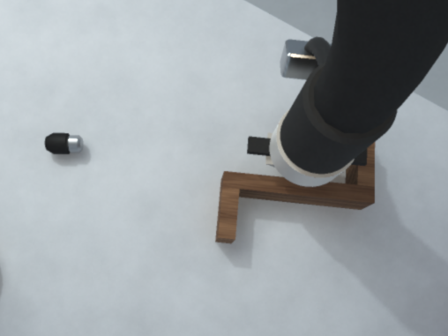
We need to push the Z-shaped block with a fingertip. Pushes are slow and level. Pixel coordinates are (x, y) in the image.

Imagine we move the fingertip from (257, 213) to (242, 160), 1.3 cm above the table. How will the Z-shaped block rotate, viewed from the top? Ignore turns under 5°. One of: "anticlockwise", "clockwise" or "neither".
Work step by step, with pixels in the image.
In the image, it goes mostly up.
The center of mass is at (294, 191).
The push's line passes left of the center of mass.
Pushing up, left of the center of mass, turns it clockwise.
Answer: clockwise
